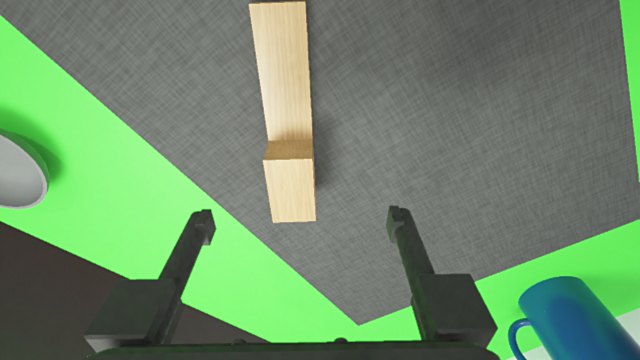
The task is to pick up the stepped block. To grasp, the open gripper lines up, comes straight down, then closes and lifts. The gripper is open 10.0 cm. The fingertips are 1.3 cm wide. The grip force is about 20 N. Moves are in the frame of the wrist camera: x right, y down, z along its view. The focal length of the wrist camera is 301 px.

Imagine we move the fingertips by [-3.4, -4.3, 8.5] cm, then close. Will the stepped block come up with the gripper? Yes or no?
Yes
